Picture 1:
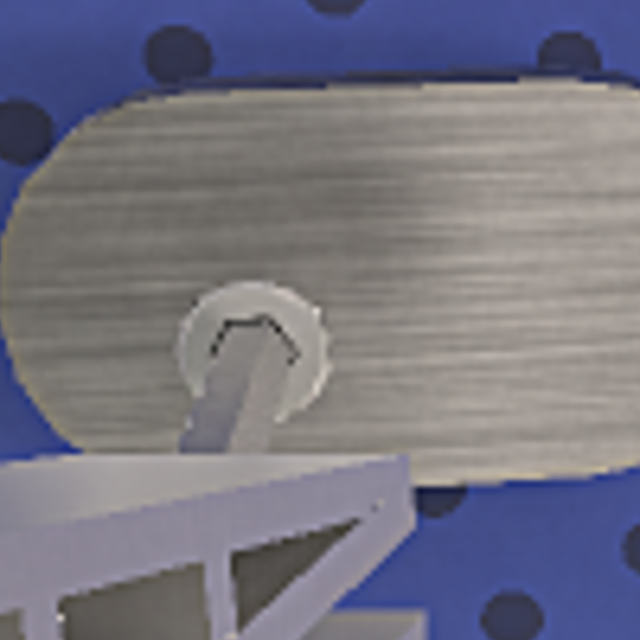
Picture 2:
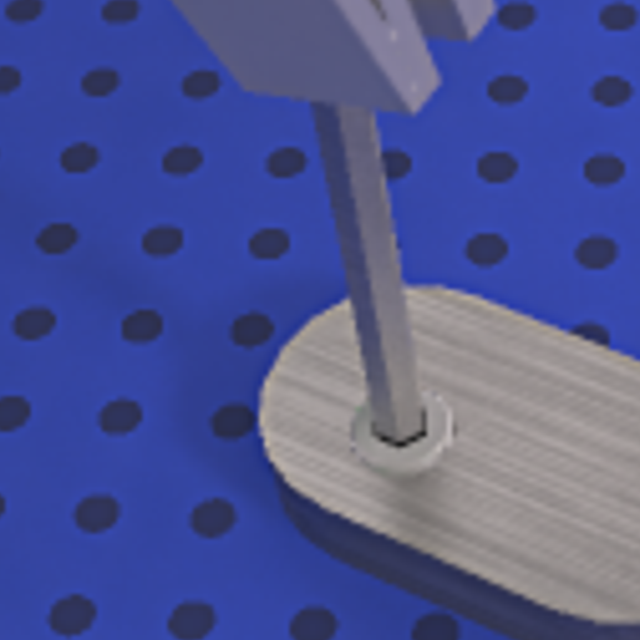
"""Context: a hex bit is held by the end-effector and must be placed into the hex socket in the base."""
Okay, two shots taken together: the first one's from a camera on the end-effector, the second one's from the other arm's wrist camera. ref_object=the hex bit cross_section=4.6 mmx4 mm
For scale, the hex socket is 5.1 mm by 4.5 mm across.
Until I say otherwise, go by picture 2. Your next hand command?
It's lined up and straight, so guide it straight in.
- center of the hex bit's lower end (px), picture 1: [254, 353]
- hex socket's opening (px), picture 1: [253, 354]
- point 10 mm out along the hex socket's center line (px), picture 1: [240, 391]
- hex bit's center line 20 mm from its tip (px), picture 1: [226, 434]
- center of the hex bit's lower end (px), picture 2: [401, 422]
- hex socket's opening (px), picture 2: [400, 423]
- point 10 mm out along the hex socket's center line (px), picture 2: [387, 351]
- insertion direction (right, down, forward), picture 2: [0.08, 0.62, 0.78]
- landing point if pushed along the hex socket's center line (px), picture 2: [401, 423]
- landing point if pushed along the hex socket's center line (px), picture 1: [254, 353]
